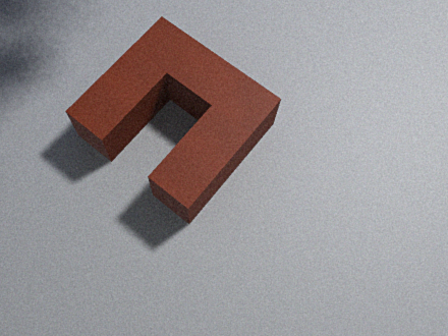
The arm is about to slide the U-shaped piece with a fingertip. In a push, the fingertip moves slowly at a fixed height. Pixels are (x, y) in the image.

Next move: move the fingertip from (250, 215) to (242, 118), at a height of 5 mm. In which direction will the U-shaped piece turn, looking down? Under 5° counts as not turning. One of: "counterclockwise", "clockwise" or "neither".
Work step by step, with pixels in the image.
In the image, it goes mostly up.
The center of mass is at (180, 112). Projected to the push's height, it's at (180, 121).
The push's line passes right of the center of mass.
Pushing up, right of the center of mass, turns it counterclockwise.
Answer: counterclockwise
